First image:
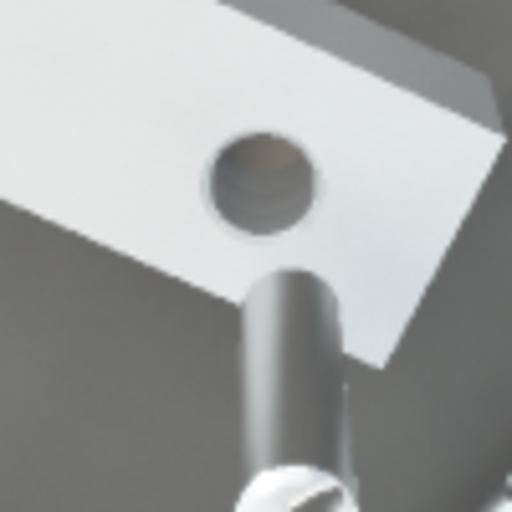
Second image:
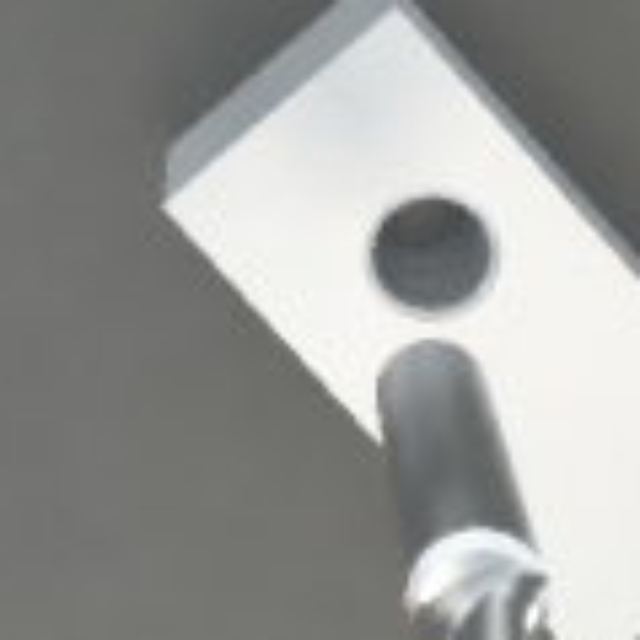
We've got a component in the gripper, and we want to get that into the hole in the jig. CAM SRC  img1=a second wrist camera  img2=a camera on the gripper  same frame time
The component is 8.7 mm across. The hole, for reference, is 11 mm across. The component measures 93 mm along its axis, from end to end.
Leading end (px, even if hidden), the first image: (290, 311)
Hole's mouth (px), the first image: (262, 187)
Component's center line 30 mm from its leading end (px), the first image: (294, 457)
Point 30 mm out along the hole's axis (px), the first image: (259, 289)
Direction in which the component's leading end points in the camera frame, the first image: [-0.02, -0.36, 0.93]
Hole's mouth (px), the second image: (432, 256)
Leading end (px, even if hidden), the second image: (431, 389)
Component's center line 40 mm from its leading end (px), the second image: (477, 591)
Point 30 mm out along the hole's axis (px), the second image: (461, 355)
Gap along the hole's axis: 38.7 mm
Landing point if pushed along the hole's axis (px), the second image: (398, 256)
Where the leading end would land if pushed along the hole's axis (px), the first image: (290, 176)
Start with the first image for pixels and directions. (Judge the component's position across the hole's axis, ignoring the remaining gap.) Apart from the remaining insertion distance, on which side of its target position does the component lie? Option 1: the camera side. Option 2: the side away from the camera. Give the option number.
1
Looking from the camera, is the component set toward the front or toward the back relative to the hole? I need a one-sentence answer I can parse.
It is set toward the front.
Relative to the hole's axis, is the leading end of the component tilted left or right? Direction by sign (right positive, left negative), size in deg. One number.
-1
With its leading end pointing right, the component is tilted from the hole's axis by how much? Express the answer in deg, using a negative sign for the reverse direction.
-1
